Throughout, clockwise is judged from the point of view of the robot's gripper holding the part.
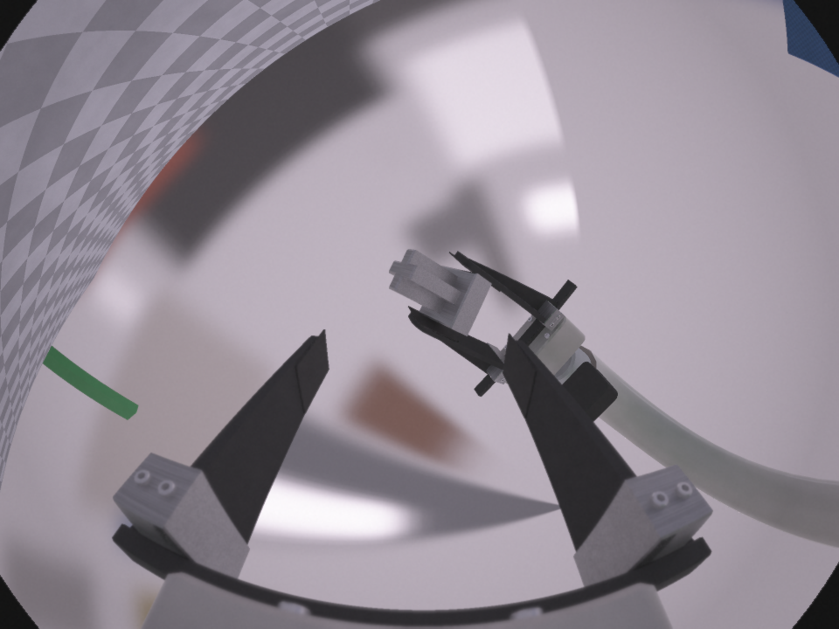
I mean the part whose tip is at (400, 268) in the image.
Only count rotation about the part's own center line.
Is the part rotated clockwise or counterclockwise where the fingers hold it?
clockwise
